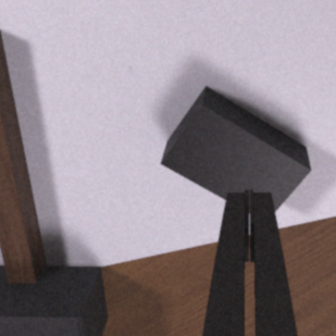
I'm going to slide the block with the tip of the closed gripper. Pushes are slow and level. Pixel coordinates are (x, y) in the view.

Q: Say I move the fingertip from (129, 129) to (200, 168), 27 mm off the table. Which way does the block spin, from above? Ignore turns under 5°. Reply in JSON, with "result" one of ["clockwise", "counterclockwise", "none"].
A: {"result": "counterclockwise"}
